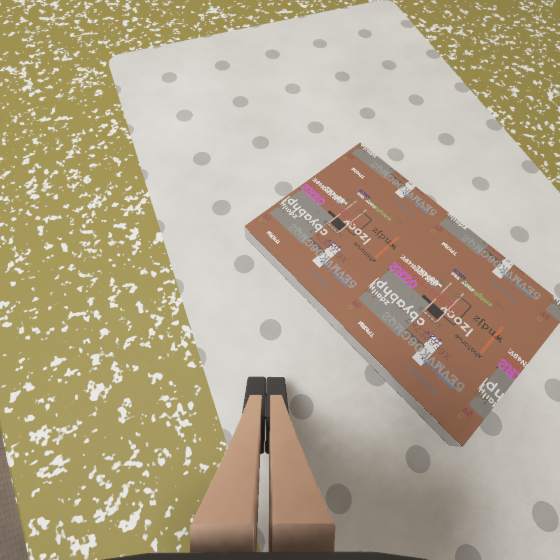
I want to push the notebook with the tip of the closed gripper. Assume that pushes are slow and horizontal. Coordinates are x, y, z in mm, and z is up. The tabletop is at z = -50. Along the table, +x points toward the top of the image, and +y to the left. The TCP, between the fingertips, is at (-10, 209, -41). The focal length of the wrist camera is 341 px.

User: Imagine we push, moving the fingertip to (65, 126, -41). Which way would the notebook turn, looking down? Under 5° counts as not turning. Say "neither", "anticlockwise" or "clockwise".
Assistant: neither

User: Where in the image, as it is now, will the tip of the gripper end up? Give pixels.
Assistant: (413, 254)

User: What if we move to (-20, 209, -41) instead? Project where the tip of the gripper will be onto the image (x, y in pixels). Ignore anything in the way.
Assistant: (265, 414)

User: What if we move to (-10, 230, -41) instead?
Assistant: (223, 391)

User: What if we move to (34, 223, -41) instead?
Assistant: (241, 304)
